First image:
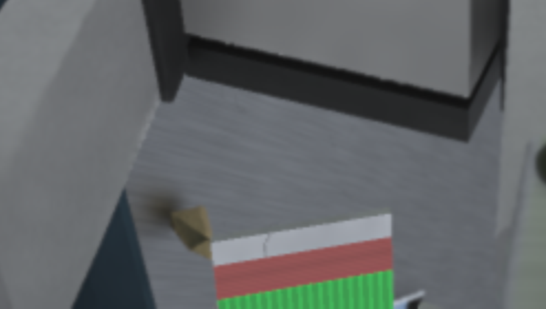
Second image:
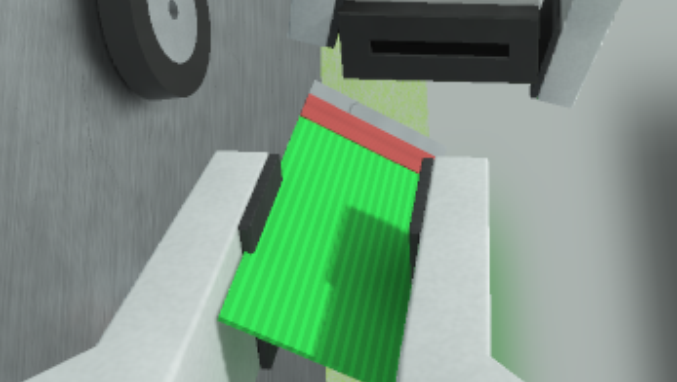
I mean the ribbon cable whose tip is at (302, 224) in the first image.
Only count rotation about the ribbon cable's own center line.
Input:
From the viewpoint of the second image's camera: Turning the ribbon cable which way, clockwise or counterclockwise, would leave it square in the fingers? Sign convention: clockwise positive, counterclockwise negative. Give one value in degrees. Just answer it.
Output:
-30

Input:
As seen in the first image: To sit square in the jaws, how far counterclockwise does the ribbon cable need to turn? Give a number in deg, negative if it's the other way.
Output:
-30
